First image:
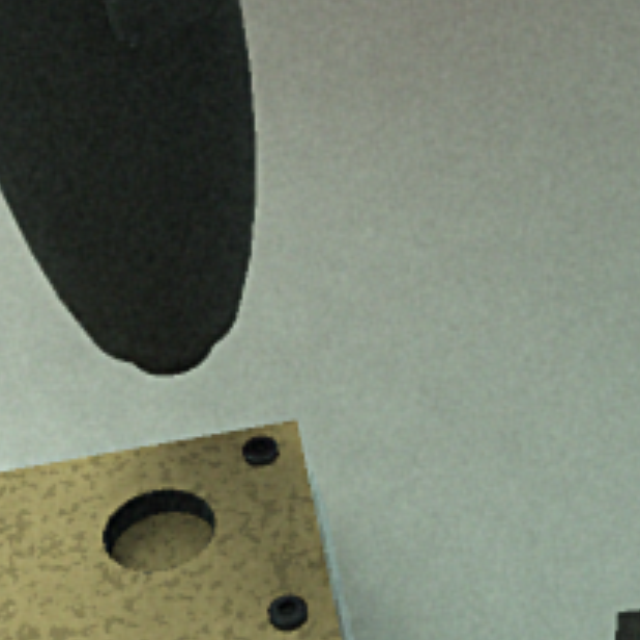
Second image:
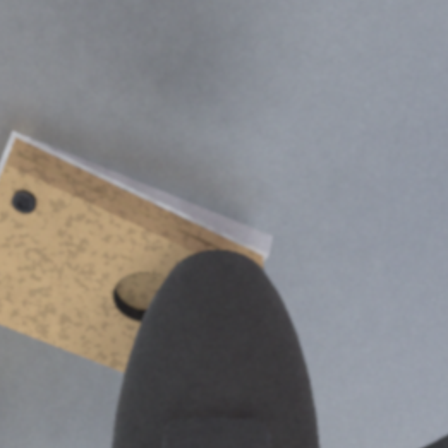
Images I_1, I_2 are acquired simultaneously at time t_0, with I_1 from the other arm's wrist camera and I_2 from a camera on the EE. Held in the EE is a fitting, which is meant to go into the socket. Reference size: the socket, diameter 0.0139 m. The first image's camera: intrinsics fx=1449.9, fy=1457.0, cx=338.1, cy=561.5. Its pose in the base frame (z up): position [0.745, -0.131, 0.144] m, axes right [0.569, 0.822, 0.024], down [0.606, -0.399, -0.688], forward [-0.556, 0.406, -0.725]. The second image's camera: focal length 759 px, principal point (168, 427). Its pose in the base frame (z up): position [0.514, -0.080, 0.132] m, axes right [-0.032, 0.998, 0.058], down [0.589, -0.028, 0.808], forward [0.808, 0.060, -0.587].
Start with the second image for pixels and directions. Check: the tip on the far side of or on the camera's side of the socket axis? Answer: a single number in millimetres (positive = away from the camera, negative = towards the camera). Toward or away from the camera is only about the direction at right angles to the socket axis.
-17
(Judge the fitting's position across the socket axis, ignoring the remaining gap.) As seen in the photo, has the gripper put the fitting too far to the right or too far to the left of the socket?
It has put it too far to the right.
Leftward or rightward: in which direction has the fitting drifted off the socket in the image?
Rightward
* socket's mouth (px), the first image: (159, 529)
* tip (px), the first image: (171, 349)
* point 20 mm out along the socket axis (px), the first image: (126, 409)
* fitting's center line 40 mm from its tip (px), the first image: (106, 63)
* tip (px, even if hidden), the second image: (217, 272)
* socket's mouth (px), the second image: (145, 298)
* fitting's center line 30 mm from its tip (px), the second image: (215, 391)
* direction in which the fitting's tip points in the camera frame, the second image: [0.05, -0.77, 0.63]
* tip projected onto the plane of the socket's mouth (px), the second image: (217, 237)
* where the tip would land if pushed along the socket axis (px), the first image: (186, 411)
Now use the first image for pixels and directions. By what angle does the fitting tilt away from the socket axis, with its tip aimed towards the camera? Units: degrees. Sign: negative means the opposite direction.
0.0
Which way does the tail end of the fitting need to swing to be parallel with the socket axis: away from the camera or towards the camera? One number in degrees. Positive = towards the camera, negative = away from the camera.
0.0
